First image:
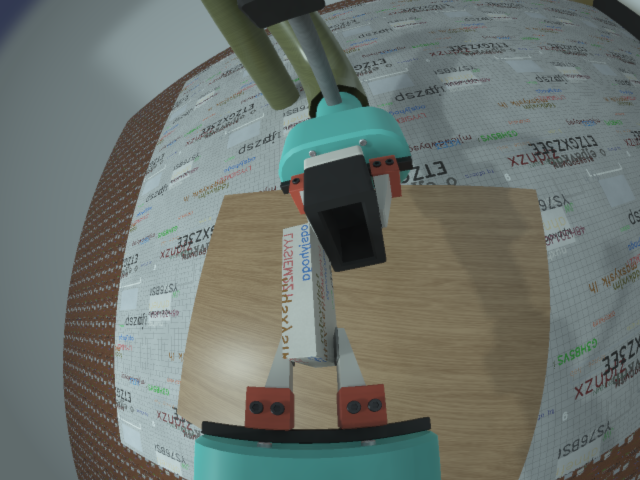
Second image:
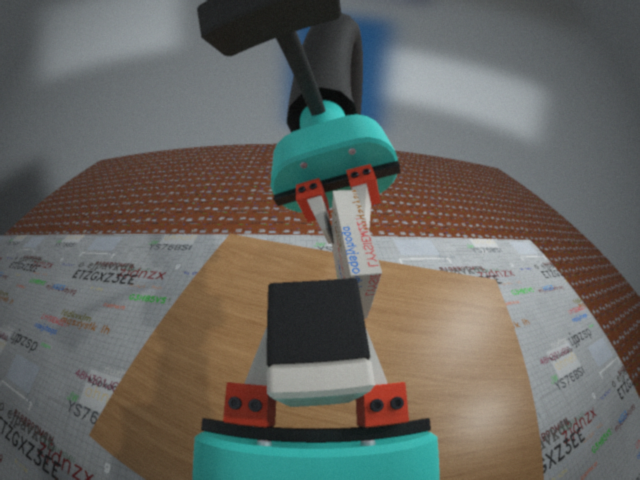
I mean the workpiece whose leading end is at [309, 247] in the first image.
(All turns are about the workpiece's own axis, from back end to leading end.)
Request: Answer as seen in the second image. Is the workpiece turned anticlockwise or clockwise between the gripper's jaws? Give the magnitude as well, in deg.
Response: Clockwise, 17 degrees
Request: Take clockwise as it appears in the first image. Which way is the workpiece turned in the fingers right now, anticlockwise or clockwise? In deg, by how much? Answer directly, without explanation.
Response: Anticlockwise, 17 degrees
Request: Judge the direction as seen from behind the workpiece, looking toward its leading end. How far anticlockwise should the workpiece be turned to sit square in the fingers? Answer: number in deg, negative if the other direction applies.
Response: -17
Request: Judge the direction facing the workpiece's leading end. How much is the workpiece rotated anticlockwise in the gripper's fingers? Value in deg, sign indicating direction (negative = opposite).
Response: -17
